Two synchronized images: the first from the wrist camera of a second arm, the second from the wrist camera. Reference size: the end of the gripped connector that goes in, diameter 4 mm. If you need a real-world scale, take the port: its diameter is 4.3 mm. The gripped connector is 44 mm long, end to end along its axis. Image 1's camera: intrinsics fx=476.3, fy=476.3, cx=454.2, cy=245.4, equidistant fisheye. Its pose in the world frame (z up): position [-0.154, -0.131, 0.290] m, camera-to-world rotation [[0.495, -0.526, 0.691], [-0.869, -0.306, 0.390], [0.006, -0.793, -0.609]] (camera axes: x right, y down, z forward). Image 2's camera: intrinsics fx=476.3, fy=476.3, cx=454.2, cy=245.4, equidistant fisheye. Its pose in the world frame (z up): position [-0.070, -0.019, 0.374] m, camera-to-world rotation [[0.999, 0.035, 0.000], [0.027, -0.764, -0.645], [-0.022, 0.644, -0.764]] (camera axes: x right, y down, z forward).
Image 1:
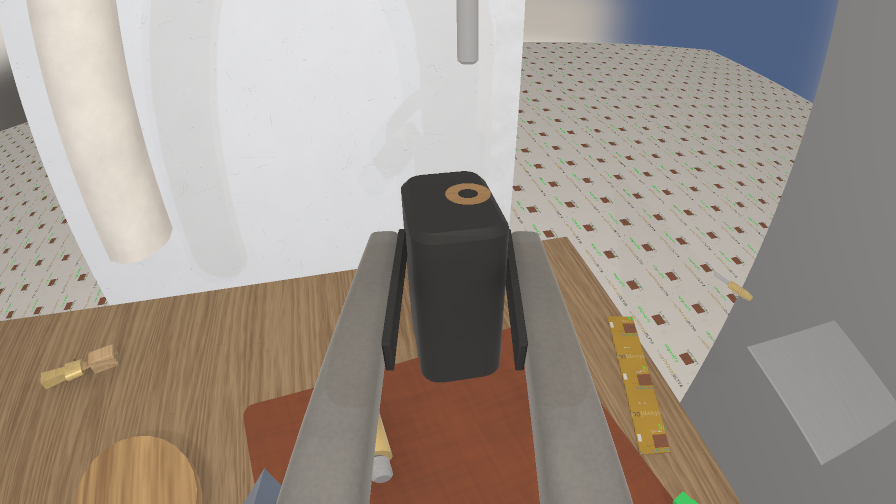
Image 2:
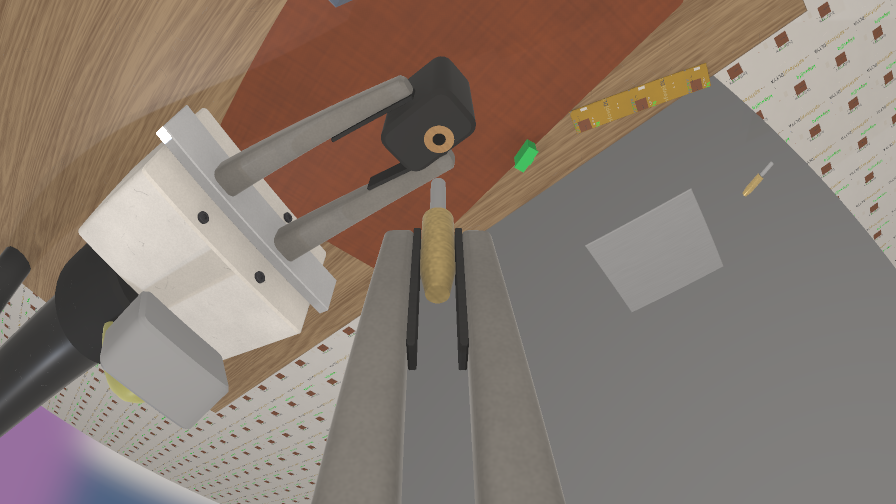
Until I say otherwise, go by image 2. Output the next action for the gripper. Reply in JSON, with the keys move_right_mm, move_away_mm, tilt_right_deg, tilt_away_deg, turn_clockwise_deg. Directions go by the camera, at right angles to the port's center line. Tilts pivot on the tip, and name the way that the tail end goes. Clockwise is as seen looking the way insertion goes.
{"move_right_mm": 0.1, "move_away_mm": 0.0, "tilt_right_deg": 0, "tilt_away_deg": 0, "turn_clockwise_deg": 0}
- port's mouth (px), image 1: (467, 193)
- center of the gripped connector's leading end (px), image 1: (467, 63)
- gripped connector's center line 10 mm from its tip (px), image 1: (467, 11)
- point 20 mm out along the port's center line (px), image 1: (468, 104)
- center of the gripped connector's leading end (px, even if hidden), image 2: (438, 183)
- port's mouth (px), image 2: (439, 139)
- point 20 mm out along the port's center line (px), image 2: (438, 168)
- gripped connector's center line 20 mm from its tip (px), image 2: (437, 225)
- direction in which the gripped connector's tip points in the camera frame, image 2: [-0.02, -0.61, 0.79]
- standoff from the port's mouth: 2.83 cm
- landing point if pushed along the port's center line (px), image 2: (438, 139)
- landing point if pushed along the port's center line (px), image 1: (467, 193)
